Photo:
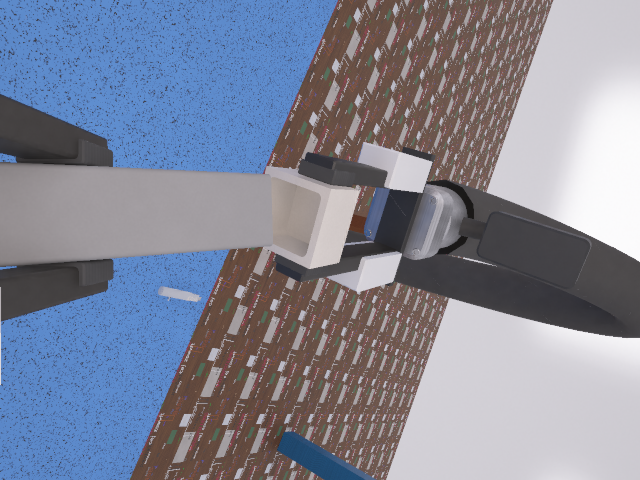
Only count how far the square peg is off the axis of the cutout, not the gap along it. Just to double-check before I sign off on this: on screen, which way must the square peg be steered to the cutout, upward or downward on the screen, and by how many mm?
Downward, 2.6 mm
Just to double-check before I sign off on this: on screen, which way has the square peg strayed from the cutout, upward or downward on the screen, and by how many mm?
Upward, 2.6 mm
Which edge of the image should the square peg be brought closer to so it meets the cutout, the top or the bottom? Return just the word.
bottom
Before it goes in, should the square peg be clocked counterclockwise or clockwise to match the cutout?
clockwise
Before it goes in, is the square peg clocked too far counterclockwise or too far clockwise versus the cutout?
counterclockwise
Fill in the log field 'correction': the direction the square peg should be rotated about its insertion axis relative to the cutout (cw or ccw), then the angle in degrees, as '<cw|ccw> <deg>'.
cw 20
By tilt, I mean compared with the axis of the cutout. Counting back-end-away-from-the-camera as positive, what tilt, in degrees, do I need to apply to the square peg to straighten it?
-16 degrees
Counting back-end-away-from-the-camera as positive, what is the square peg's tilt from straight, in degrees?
16 degrees
